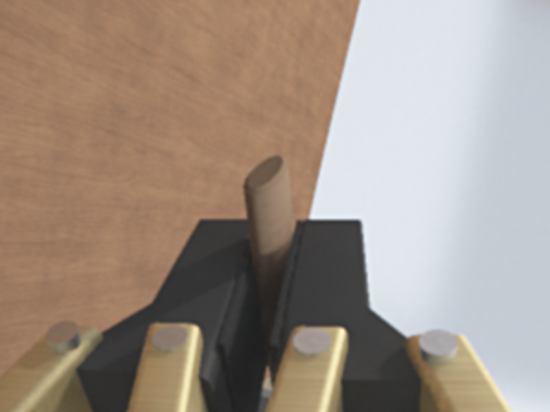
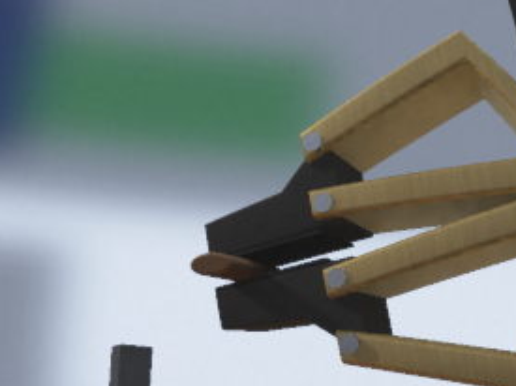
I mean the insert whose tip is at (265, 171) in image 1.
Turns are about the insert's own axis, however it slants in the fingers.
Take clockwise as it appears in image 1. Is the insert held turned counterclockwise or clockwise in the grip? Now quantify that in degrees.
13° clockwise
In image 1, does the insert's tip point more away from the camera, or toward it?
Toward
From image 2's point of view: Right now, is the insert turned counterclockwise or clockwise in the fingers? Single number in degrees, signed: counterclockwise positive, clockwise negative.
-13
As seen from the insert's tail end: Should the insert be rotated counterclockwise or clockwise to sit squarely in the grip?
Clockwise
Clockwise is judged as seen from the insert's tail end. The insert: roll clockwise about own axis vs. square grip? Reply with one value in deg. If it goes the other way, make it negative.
-13
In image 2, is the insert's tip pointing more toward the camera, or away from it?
Toward
